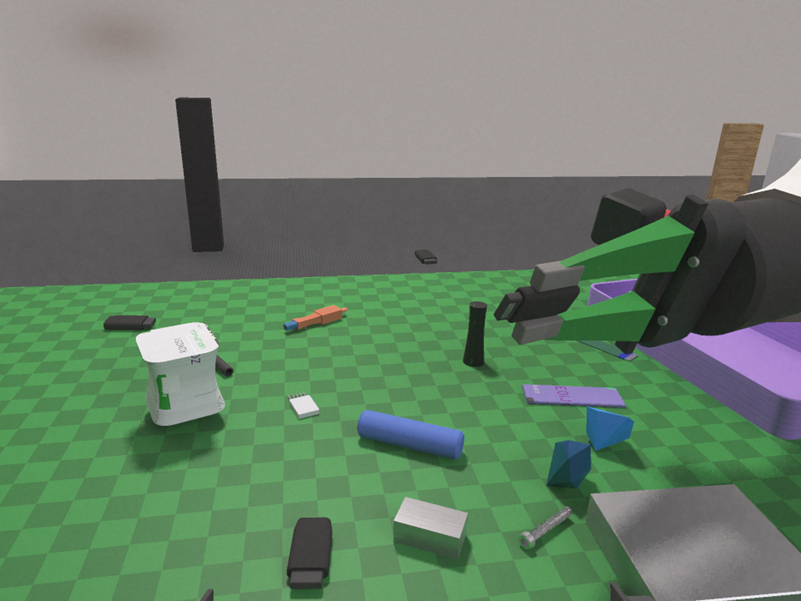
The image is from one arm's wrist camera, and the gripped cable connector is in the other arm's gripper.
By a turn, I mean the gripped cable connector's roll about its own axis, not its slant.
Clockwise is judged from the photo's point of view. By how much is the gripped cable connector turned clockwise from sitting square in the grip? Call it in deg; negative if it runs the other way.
13

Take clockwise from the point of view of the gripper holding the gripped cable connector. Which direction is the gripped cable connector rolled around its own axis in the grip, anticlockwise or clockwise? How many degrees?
13° anticlockwise

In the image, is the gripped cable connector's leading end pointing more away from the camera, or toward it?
toward

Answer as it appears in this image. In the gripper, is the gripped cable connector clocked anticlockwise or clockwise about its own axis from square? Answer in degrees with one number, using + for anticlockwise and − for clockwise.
-13

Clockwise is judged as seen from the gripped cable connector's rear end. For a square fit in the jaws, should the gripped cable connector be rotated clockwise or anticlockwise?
clockwise
